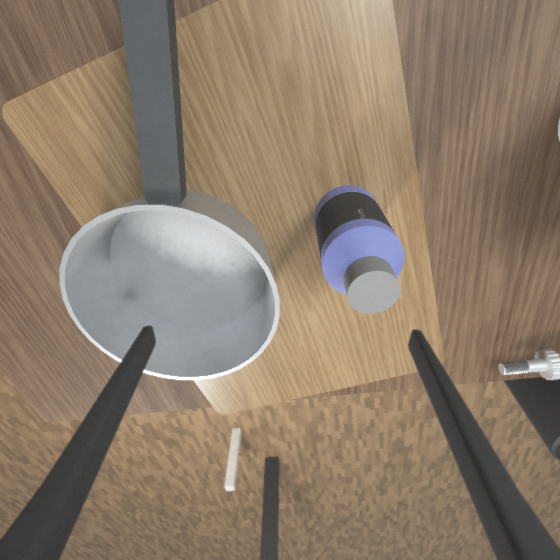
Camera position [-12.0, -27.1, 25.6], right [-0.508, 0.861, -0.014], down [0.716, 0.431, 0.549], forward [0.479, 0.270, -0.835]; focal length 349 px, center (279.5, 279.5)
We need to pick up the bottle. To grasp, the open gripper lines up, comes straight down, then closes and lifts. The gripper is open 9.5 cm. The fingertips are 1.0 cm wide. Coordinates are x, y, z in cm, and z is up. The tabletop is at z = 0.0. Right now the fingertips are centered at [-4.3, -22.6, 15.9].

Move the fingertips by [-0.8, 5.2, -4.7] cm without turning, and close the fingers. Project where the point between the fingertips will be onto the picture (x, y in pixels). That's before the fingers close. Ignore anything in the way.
[378, 302]

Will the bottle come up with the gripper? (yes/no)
no
